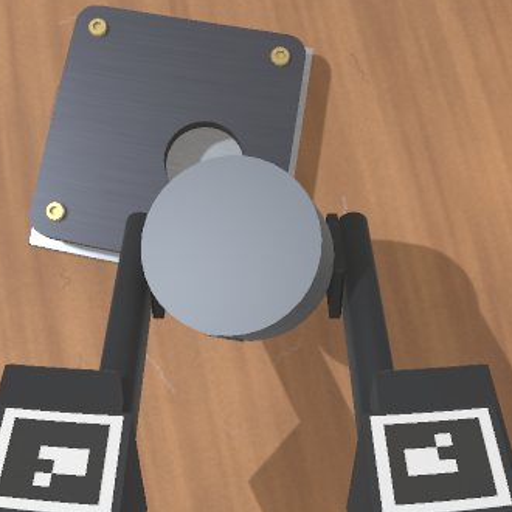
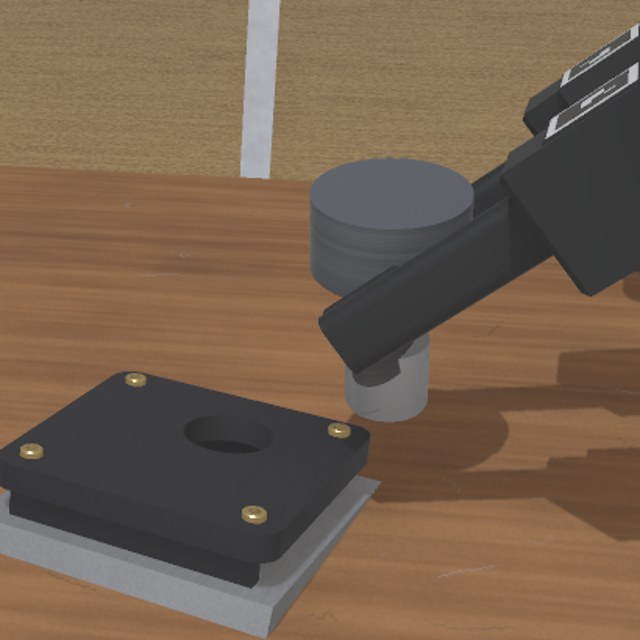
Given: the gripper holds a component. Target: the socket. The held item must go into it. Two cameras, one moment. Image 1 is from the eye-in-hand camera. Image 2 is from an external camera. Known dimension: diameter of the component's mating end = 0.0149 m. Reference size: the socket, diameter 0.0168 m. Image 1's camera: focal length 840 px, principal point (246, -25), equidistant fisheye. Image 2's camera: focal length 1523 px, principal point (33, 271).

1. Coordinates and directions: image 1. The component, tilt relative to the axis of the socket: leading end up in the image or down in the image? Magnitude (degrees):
3 deg down
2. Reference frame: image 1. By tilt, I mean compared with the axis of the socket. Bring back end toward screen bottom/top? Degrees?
Toward screen bottom, 3°
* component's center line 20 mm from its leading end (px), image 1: (261, 265)
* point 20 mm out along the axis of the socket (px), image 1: (198, 137)
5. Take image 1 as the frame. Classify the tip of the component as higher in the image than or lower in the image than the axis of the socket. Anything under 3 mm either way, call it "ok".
lower
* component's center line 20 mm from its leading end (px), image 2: (388, 307)
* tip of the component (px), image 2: (386, 400)
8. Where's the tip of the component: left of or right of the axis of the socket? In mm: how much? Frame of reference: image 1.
16 mm right
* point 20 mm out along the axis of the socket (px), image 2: (237, 331)
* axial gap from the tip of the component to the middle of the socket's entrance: 5 mm
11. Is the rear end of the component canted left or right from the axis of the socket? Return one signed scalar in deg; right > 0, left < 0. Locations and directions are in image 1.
-13
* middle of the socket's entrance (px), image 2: (228, 433)
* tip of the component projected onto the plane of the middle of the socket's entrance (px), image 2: (382, 427)
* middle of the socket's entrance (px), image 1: (203, 159)
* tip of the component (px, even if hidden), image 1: (282, 279)
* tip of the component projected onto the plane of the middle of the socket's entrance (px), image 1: (281, 281)
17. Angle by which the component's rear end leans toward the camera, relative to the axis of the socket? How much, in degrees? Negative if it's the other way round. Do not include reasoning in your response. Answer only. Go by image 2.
12
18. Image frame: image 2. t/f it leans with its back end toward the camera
true
